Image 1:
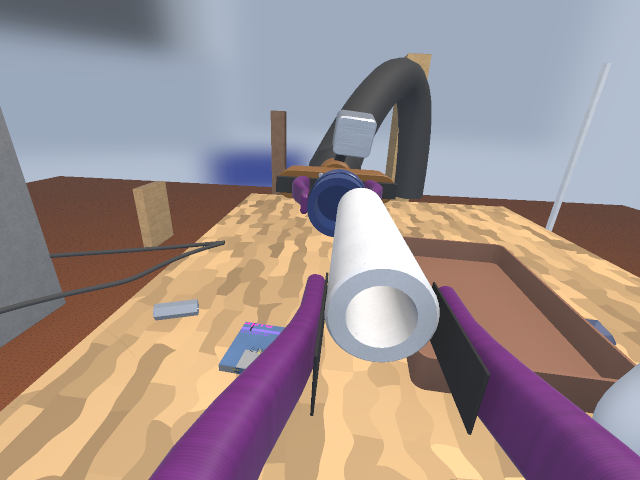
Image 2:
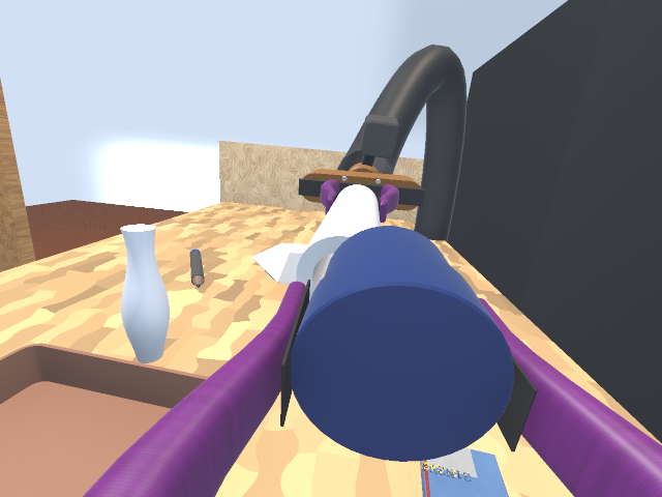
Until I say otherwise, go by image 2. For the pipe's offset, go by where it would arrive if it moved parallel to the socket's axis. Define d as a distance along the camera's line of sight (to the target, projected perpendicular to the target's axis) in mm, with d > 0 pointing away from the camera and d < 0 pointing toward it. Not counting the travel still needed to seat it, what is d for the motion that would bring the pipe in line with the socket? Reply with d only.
1

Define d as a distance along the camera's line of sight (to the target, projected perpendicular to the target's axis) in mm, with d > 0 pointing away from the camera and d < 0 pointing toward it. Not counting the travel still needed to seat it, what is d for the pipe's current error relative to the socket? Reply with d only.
-1

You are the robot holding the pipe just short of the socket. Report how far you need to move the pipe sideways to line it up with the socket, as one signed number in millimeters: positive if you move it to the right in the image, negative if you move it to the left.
+16 mm
